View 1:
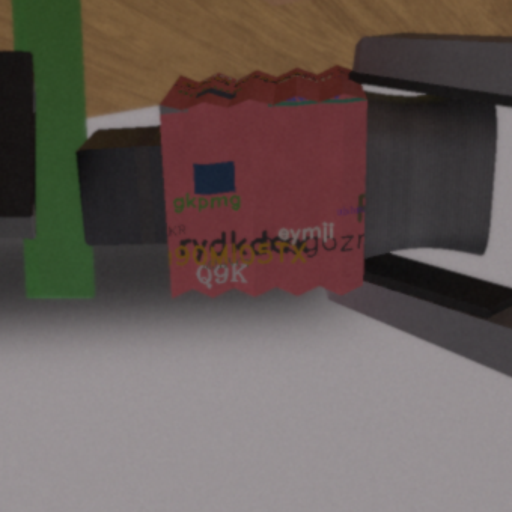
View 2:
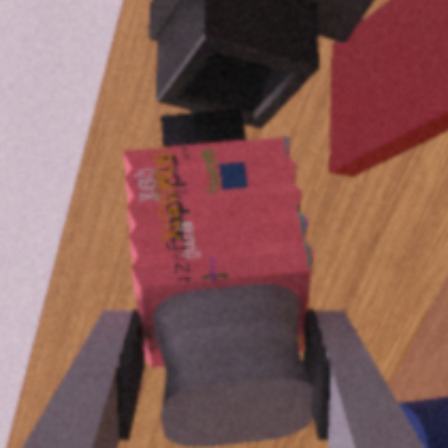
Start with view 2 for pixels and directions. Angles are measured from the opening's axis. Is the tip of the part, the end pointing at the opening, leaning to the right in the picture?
No
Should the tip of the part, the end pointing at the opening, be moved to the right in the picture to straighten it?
Yes
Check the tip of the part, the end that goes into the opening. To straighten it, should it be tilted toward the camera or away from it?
Toward the camera
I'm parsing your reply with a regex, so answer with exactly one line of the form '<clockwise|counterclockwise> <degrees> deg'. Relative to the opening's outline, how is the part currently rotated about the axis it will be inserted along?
counterclockwise 25 deg
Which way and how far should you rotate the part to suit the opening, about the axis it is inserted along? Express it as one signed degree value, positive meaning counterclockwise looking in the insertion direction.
-25°
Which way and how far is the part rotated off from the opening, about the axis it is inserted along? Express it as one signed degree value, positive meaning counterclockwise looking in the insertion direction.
+25°
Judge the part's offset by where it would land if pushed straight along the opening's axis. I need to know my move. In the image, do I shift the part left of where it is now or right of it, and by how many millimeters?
Right of it, 7 mm
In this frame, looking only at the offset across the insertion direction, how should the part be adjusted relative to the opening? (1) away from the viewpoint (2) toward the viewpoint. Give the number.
2
